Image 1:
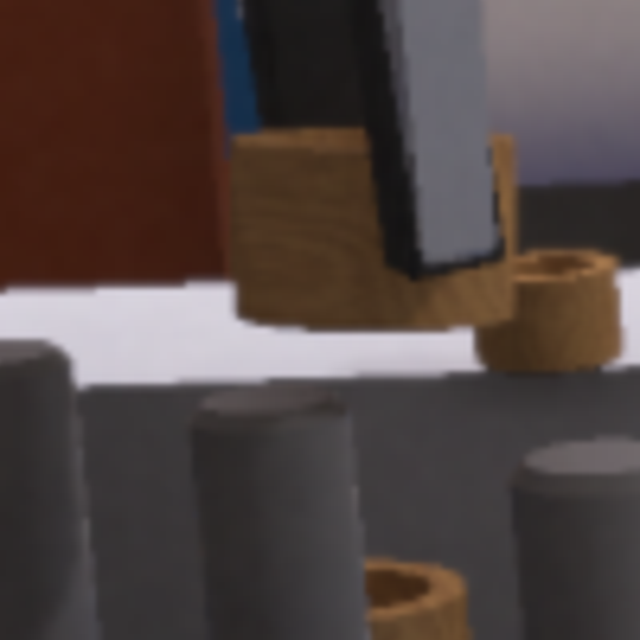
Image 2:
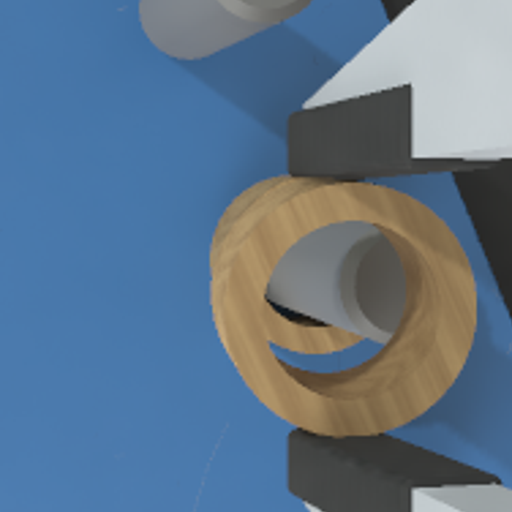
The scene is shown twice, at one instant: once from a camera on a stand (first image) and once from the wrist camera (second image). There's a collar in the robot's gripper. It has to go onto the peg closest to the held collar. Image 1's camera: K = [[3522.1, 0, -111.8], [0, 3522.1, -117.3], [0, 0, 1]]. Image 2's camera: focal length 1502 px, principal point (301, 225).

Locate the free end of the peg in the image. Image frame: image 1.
(267, 398)
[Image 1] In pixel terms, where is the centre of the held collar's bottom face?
(373, 315)
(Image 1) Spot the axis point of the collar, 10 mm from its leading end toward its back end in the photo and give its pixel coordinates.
(372, 208)
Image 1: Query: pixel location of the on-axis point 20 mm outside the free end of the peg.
(248, 184)
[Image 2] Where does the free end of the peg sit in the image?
(403, 284)
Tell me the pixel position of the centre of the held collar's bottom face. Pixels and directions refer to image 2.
(326, 292)
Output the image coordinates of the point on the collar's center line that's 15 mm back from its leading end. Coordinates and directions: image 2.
(349, 308)
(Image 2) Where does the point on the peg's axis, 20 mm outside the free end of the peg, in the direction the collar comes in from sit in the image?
(459, 297)
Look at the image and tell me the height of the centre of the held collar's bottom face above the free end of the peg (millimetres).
6.3 mm
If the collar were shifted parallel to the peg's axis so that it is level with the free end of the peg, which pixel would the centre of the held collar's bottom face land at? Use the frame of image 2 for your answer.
(313, 288)
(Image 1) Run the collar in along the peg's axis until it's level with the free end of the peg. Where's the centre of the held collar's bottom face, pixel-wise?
(379, 382)
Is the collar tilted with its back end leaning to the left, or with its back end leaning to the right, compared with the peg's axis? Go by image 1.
Right
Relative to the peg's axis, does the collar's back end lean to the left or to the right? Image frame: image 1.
Right
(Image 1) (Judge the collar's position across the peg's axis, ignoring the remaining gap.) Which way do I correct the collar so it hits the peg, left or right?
left
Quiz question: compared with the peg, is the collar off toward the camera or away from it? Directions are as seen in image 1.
Away from it
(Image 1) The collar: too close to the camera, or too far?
Too far
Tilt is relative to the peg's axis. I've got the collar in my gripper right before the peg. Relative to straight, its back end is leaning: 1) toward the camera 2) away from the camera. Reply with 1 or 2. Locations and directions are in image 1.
2
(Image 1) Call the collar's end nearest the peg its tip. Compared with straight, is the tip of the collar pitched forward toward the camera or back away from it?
The tip is pitched forward toward the camera.
